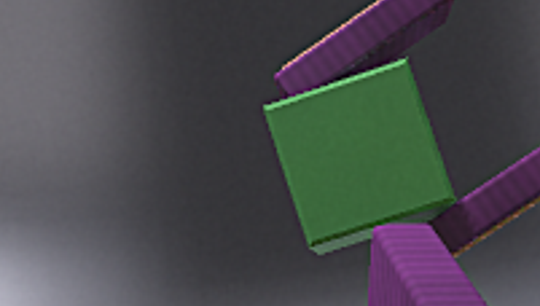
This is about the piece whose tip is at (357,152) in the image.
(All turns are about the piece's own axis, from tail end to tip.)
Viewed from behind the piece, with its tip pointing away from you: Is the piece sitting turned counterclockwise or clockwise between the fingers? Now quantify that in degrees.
16 degrees counterclockwise
